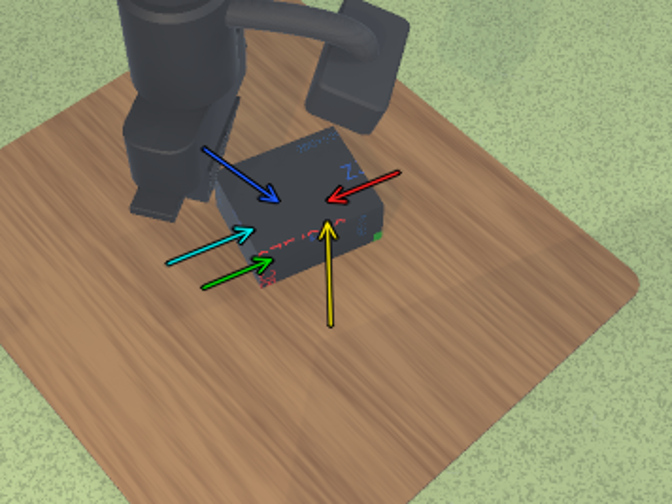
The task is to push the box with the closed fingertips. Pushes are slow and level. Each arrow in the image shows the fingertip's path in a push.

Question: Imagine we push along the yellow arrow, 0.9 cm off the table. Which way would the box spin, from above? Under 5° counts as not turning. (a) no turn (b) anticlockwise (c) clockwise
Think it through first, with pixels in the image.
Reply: The push goes from [330, 325] to [327, 223].
In the image, it goes mostly up.
The center of mass is at [298, 205]. Projected to the push's height, it's at [298, 213].
The push's line passes right of the center of mass.
Pushing up, right of the center of mass, turns it counterclockwise.
Answer: b
